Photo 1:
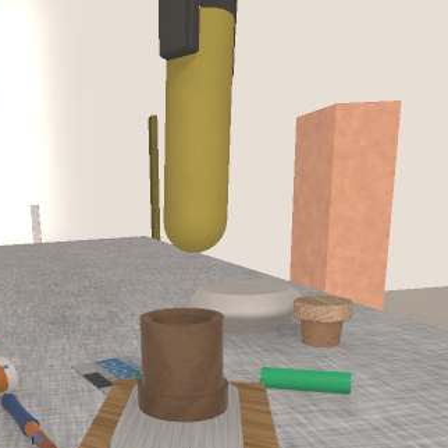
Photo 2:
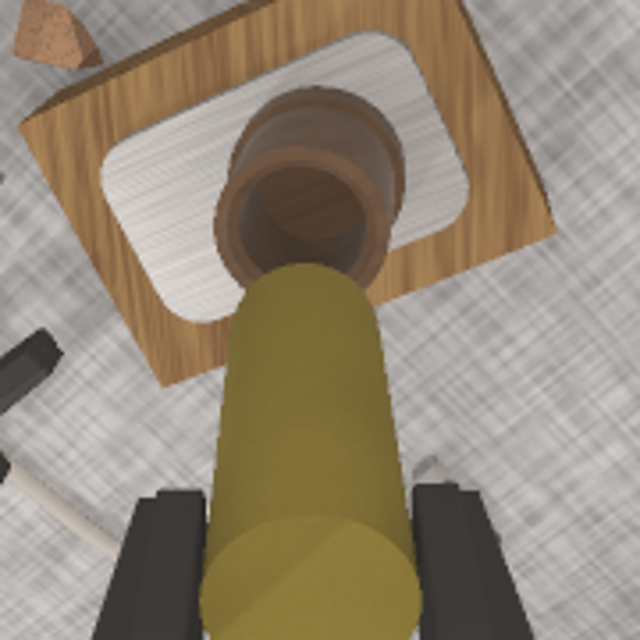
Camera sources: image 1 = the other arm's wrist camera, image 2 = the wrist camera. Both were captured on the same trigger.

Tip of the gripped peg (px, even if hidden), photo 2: [304, 309]
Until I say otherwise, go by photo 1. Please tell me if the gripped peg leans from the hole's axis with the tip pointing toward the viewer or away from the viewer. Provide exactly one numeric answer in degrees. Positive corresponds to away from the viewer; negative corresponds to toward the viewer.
-6
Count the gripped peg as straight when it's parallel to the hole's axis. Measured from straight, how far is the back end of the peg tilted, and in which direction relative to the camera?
6°, away from the camera
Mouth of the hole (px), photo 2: [301, 231]
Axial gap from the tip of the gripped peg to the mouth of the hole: 2.56 cm
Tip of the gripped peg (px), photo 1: [194, 252]
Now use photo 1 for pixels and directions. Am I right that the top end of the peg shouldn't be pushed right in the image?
Yes
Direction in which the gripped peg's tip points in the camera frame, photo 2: [0.01, -0.32, 0.95]
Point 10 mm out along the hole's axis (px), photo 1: [180, 292]
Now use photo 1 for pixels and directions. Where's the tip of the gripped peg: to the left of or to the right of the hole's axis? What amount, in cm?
Right, 0.55 cm
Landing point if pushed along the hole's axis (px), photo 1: [194, 315]
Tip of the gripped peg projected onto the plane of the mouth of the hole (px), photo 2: [318, 253]
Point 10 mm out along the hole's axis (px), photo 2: [295, 251]
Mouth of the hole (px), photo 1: [181, 316]
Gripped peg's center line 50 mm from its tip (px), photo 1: [197, 119]
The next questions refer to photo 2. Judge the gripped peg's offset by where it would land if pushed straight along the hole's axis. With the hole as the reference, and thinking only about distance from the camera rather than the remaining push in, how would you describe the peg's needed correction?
Closer to the camera
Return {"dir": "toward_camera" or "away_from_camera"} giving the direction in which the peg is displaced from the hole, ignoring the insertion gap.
{"dir": "away_from_camera"}
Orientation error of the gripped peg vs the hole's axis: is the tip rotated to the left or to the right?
Left
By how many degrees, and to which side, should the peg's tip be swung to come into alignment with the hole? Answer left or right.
6 degrees, right
